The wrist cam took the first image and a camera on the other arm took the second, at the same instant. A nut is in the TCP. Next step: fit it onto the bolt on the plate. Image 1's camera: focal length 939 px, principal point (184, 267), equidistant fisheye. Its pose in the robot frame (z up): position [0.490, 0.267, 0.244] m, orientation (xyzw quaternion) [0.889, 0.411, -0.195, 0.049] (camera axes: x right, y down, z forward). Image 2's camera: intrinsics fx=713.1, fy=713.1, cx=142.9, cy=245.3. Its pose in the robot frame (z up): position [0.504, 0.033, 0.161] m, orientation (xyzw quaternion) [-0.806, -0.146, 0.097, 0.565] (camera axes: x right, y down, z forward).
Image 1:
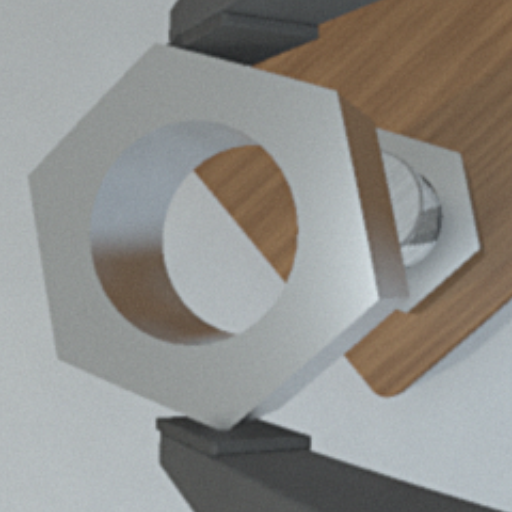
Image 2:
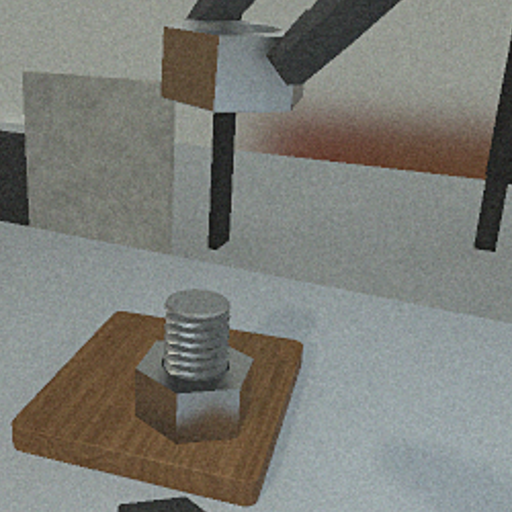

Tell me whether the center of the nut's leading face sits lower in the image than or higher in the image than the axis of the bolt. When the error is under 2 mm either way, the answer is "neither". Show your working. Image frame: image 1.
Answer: Leading end at (250, 239), bolt at (367, 202)
Gap along the axis ≈ 73.4 mm
Pushed straight on, it lands at (365, 276)
Its miss has a component of 73.6 px toward the bottom of the picture
Scale that way ≈ 4.86 px/mm
Offset = 73.6 / 4.86 = 15.1 mm
Final answer: lower
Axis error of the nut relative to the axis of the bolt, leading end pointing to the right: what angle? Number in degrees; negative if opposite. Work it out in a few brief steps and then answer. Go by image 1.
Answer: Leading end at (250, 239)
20 mm back along its center line: (190, 232)
If it were straight, that would be at (191, 221)
The difference has a component of 0.9 px to the left
At about 8.42 px/mm, that's 0.9 / 8.42 = 0.1 mm
Its rear end leans asin(0.1 / 20) = 0° that way
Final answer: 0
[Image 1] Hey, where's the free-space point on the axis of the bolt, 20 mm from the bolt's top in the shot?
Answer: (345, 187)
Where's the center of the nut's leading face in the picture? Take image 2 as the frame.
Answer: (232, 98)
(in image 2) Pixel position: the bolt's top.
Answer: (197, 301)
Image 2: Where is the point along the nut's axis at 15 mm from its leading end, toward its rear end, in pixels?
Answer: (237, 46)
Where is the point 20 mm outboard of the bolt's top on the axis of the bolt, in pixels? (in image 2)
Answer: (199, 248)
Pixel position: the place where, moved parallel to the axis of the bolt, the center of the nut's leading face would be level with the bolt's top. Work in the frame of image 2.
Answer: (221, 318)
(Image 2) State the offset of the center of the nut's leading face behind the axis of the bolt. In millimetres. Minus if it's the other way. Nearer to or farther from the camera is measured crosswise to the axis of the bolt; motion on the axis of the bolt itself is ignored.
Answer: -12.6
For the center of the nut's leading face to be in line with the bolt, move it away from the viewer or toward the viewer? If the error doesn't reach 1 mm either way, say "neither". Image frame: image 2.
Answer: away
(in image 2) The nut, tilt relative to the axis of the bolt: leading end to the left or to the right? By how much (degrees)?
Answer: 2 degrees left
